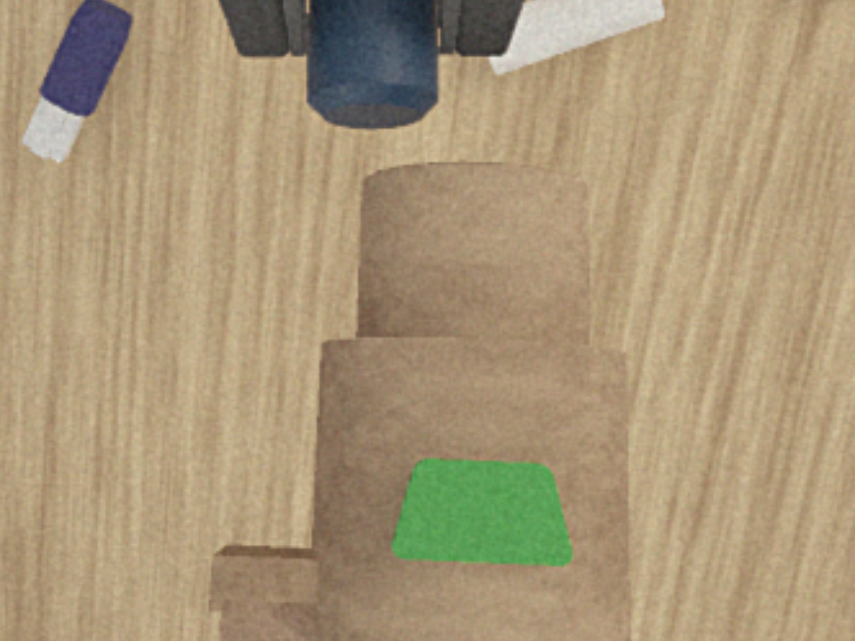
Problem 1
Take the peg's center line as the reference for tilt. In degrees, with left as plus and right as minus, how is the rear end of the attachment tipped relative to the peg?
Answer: +2°
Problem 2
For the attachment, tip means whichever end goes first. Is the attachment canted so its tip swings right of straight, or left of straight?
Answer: Right
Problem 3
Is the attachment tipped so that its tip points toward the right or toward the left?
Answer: Its tip points toward the right.
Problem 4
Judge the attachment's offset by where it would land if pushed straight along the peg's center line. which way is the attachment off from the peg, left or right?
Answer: right
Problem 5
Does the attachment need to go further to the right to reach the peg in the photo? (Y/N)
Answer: N
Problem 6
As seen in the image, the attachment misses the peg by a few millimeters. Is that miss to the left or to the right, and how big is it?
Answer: To the right, 12 mm
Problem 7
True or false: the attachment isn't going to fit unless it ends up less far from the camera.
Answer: False
